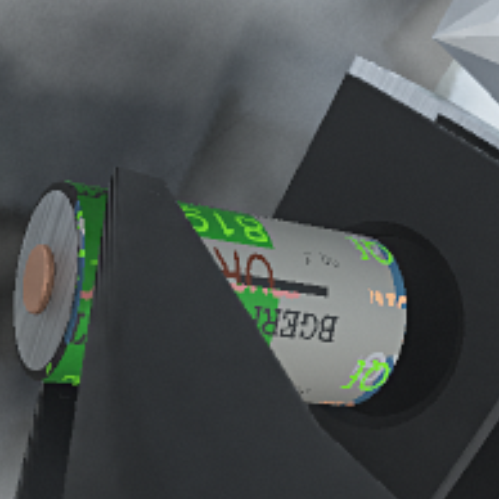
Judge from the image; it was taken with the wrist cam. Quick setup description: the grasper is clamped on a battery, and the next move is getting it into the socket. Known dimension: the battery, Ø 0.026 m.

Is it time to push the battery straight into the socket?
No. Tilt the battery's tail end 3.5 degrees toward the bottom of the picture and 20.0 degrees toward the viewer, pivoting on its tip. Then push it straight in.
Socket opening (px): (370, 324)
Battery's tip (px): (352, 320)
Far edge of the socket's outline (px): (297, 320)
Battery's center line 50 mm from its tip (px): (43, 279)
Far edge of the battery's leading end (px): (303, 319)
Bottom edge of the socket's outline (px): (365, 415)
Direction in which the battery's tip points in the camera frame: [0.92, 0.12, 0.37]
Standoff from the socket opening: 4 mm
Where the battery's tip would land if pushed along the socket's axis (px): (366, 321)
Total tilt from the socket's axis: 20.3 degrees
